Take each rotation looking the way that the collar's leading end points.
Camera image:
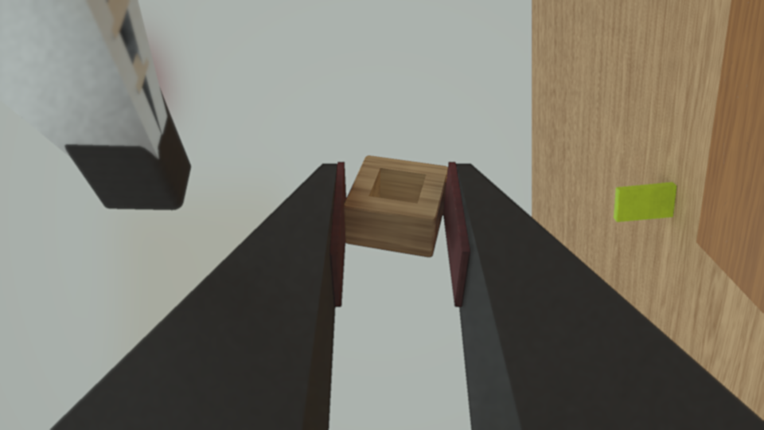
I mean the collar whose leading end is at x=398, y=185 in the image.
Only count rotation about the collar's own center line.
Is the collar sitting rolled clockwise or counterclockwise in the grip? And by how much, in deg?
14 degrees counterclockwise
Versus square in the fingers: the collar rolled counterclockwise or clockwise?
counterclockwise
